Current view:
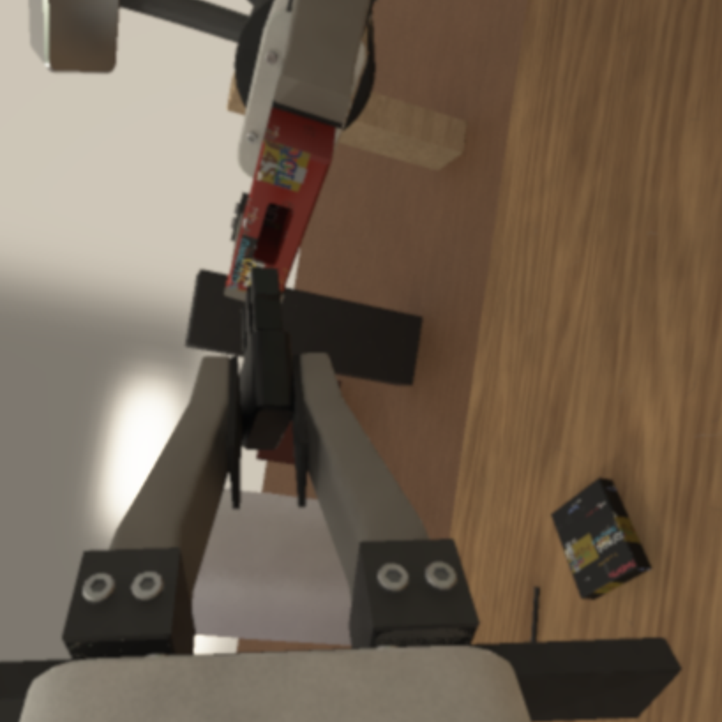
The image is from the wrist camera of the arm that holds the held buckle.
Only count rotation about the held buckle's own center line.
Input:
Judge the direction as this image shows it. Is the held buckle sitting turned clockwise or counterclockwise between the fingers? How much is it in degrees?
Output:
10 degrees clockwise
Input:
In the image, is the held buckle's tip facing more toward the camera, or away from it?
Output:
away
